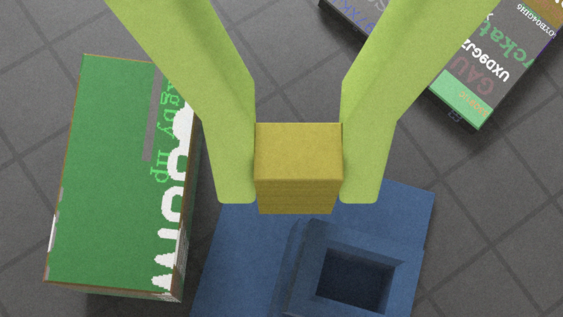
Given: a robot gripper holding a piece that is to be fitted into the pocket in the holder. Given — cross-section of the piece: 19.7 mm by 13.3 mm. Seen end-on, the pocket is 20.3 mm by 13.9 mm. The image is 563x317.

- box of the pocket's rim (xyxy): [316, 246, 397, 314]
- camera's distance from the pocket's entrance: 19.9 cm
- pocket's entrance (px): (357, 280)
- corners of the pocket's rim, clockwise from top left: (328, 246), (397, 266), (386, 314), (316, 294)

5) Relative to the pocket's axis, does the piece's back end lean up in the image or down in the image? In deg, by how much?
up, 1 degree
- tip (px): (294, 190)

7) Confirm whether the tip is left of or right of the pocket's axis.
left

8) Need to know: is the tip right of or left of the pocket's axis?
left
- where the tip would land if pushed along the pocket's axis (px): (292, 193)

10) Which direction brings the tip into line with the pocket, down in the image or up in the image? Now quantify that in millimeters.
down, 24.3 mm

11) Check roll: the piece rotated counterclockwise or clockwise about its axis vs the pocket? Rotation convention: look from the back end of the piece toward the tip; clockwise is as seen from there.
counterclockwise

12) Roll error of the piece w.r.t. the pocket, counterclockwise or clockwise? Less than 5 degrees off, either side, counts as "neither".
counterclockwise

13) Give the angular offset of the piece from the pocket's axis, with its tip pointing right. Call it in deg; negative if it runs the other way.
6

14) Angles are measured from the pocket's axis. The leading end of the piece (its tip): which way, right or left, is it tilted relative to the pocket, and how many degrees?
Right, 6°
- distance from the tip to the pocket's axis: 30.3 mm
